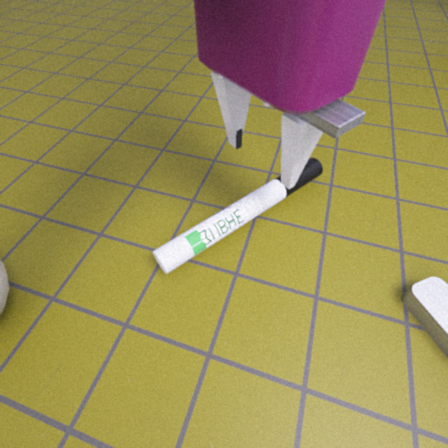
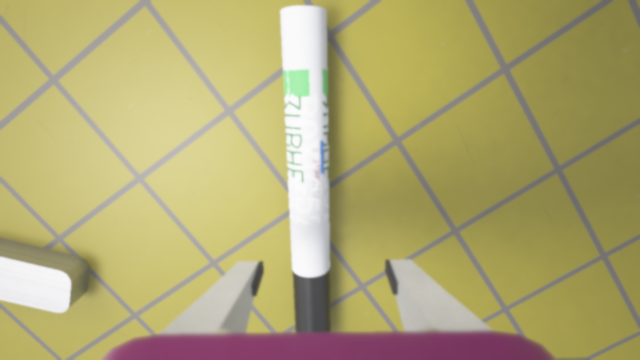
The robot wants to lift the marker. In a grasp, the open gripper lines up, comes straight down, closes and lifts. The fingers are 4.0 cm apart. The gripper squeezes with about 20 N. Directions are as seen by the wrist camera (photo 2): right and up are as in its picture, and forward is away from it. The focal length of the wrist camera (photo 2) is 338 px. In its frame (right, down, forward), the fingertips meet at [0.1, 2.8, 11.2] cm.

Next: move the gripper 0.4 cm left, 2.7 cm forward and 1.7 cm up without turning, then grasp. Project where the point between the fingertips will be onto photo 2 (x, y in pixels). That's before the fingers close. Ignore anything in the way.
[313, 208]

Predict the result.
It's held firmly, and lifts cleanly.

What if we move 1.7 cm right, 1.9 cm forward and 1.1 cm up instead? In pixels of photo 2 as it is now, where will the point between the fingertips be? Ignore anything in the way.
[367, 224]

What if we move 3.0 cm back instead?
[325, 296]

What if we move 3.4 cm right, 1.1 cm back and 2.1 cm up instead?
[436, 204]

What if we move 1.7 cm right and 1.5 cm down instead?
[374, 310]
